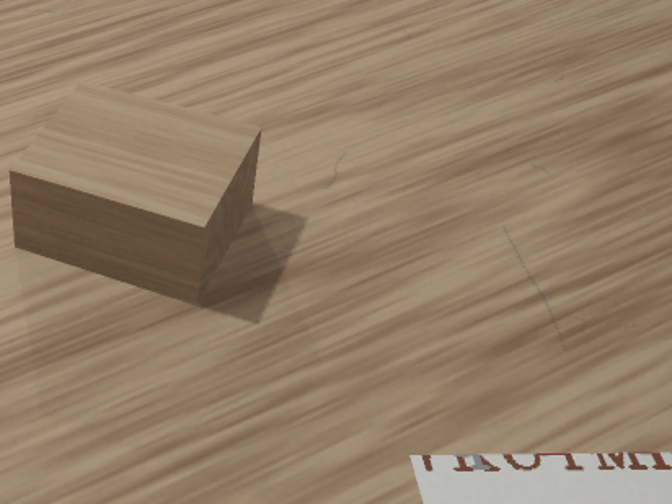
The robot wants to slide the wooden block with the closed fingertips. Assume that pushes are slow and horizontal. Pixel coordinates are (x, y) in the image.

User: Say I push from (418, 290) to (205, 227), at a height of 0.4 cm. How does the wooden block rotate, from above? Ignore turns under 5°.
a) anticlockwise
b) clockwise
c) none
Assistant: c
